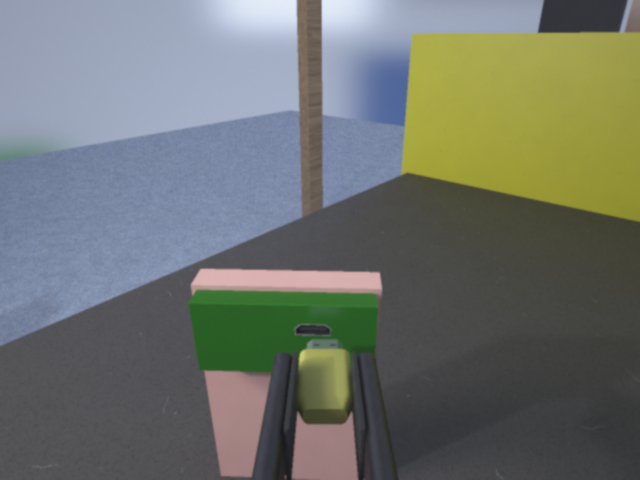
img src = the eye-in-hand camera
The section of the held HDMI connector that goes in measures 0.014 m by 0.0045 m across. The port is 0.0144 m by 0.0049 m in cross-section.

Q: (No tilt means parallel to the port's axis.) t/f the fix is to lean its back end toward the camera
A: false
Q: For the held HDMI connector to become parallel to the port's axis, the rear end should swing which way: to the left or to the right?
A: Left
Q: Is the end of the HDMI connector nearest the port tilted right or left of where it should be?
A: left
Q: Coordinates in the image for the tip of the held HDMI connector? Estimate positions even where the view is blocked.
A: (324, 344)
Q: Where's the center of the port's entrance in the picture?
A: (312, 329)
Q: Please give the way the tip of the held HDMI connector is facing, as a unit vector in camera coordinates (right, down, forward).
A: [0.00, -0.33, 0.95]
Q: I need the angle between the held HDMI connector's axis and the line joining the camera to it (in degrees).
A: 32 degrees
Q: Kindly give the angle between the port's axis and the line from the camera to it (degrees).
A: 37 degrees
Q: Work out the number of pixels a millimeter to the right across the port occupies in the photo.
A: 2.4
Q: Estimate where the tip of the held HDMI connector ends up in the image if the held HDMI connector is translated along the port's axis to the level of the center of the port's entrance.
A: (325, 330)
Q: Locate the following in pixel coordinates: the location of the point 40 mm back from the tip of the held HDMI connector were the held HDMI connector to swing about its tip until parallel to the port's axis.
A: (319, 427)
